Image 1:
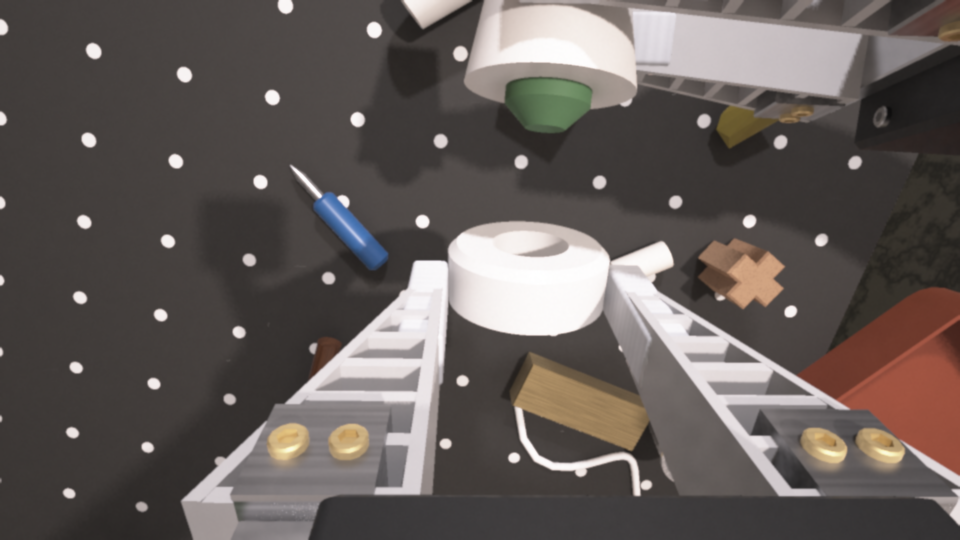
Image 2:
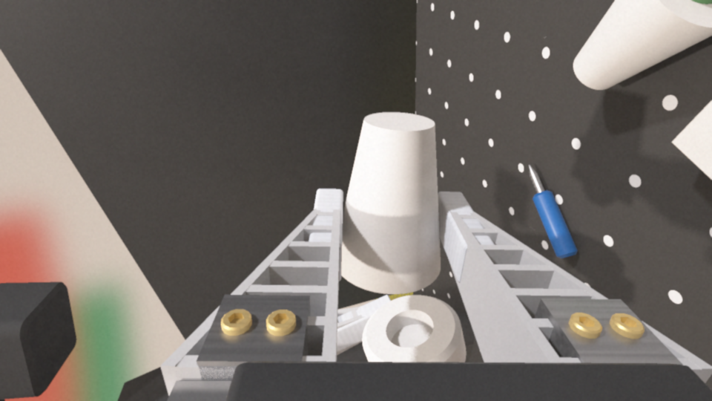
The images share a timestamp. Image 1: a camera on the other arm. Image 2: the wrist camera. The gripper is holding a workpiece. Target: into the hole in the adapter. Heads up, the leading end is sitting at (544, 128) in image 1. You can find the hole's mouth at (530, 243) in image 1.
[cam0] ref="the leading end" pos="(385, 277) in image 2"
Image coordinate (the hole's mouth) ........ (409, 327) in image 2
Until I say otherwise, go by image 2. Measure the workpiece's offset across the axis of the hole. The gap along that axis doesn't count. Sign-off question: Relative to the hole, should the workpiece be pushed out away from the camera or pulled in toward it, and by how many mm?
Out away from the camera, 1.4 mm

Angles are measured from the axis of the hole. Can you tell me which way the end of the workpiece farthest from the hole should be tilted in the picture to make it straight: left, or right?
Left

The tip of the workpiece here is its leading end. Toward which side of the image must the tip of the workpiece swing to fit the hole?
Right
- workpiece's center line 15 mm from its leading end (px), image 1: (551, 64)
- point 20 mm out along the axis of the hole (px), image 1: (535, 169)
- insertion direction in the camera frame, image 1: [-0.03, 0.92, 0.39]
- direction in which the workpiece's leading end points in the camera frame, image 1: [-0.09, 0.99, 0.10]
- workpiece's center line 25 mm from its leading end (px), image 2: (390, 222)
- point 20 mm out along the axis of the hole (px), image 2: (399, 293)
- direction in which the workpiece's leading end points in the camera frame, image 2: [-0.04, 0.89, 0.45]
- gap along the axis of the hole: 30.7 mm
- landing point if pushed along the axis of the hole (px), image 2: (401, 332)
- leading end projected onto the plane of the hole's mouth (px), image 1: (535, 248)
